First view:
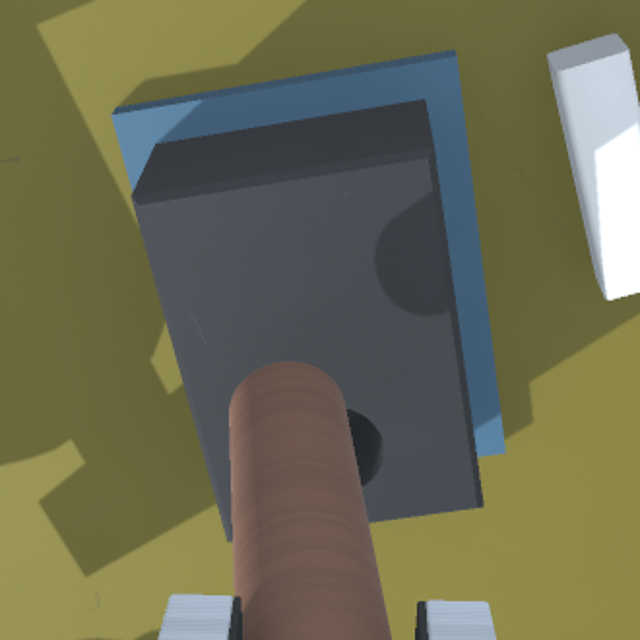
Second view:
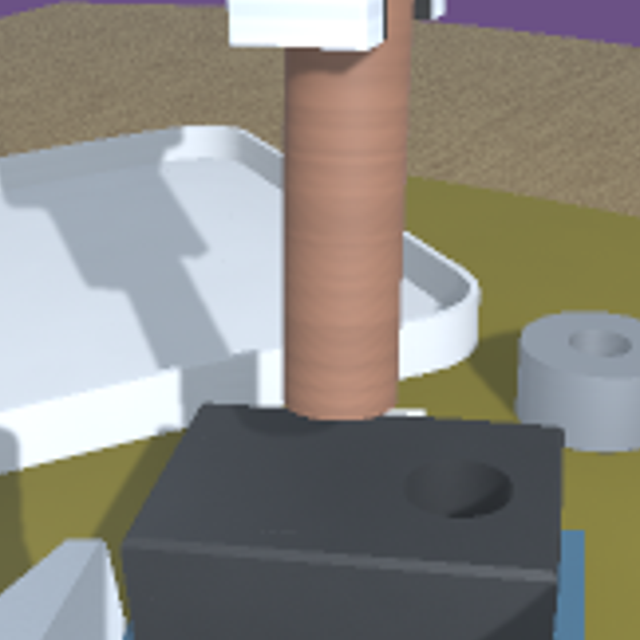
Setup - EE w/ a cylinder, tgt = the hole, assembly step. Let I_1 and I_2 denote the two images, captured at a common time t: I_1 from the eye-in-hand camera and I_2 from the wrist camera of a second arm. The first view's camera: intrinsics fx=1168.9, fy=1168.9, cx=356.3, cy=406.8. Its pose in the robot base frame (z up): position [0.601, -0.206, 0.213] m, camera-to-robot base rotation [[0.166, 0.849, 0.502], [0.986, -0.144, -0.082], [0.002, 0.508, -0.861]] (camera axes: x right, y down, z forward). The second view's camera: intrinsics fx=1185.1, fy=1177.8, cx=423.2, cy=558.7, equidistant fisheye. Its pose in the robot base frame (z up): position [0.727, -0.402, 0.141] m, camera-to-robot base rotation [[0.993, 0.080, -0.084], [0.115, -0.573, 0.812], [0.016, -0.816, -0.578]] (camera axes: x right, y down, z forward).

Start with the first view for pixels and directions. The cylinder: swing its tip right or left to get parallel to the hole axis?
Right
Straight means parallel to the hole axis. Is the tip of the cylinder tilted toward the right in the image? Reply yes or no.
no
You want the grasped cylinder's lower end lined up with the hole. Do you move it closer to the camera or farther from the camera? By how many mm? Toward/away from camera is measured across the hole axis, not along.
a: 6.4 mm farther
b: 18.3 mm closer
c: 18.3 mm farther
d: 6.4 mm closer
c
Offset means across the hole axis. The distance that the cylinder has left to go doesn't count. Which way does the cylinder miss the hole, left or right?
left
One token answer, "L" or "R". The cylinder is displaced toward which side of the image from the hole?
L
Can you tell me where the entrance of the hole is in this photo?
(332, 451)
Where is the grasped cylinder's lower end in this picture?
(287, 412)
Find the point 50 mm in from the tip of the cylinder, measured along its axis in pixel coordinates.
(310, 616)
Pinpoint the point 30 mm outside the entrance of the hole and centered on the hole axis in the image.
(329, 552)
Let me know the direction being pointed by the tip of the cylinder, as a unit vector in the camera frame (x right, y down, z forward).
[-0.11, -0.50, 0.86]
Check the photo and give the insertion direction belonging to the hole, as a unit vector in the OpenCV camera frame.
[0.00, -0.51, 0.86]
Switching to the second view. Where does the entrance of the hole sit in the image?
(458, 487)
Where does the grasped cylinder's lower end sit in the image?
(339, 398)
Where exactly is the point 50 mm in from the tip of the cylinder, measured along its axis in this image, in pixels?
(346, 93)
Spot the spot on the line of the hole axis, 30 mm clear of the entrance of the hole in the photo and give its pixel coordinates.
(464, 328)
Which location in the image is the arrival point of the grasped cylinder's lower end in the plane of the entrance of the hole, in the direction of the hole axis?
(341, 489)
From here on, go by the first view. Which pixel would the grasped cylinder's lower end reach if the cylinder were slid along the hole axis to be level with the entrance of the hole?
(292, 361)
